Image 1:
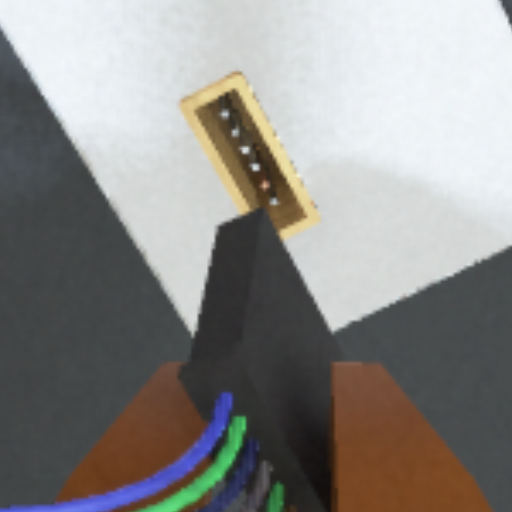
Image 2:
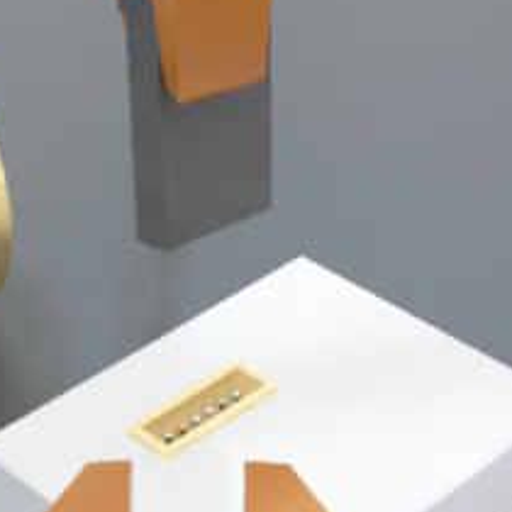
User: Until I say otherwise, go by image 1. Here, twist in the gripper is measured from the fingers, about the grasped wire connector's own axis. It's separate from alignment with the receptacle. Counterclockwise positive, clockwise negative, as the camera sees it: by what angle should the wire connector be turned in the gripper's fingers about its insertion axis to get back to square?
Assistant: -26°
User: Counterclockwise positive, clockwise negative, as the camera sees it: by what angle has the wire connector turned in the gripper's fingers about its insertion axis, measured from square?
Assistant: 26°
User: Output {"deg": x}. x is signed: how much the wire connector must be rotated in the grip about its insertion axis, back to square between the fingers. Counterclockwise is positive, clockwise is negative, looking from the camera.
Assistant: {"deg": -26}
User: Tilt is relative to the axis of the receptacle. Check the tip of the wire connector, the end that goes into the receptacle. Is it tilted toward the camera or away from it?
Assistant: Away from it
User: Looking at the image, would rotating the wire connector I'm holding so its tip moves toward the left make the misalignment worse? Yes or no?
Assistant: No
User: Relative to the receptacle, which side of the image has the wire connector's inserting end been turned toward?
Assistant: Right
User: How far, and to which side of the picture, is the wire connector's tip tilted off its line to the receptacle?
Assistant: 10° to the right
